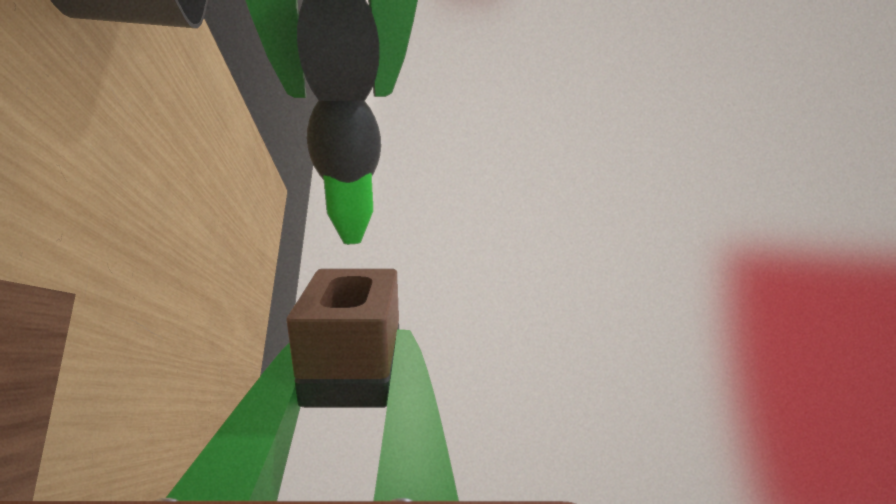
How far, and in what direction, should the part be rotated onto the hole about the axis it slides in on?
13 degrees clockwise
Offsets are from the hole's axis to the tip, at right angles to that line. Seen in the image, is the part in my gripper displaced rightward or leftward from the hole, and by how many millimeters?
Rightward, 2 mm
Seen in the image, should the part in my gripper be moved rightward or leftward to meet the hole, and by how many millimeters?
Leftward, 2 mm
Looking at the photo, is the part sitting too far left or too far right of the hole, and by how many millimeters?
Too far right, 2 mm
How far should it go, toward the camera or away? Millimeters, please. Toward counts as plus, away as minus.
+2 mm
